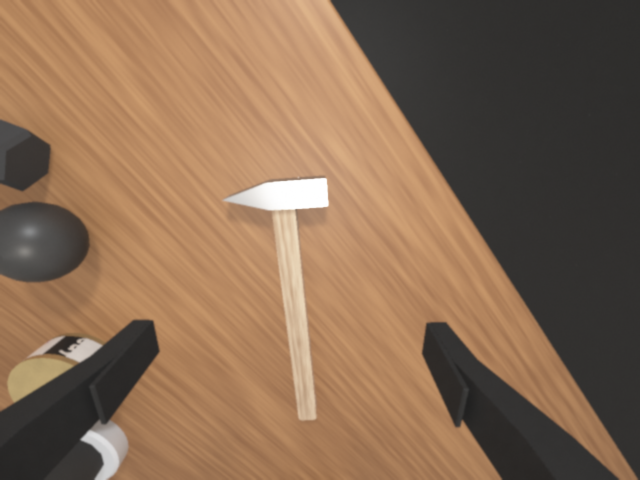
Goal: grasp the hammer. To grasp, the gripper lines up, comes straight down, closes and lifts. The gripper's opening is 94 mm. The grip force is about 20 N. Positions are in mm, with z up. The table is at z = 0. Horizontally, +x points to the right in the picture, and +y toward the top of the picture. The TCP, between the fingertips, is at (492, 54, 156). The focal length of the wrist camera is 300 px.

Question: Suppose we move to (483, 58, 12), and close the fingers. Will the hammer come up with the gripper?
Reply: Yes

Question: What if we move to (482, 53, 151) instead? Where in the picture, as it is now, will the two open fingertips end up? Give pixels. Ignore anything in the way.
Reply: (140, 328) and (393, 330)

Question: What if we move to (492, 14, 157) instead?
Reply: (175, 422) and (412, 424)
